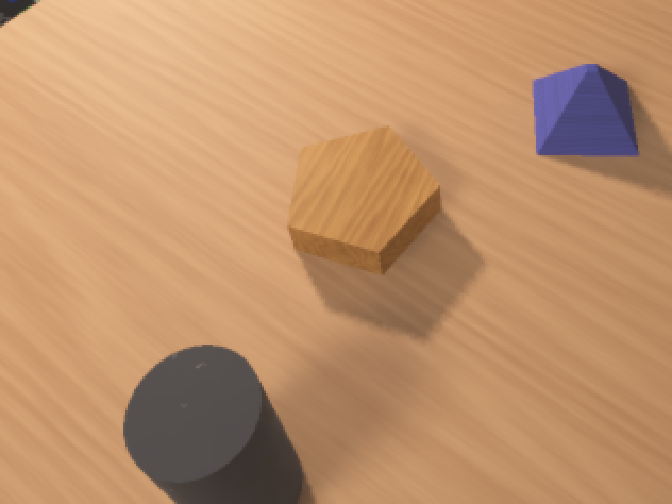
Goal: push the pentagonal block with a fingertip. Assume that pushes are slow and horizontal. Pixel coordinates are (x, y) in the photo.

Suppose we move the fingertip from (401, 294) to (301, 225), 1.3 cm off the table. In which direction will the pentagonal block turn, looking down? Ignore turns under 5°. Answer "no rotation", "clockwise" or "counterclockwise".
clockwise
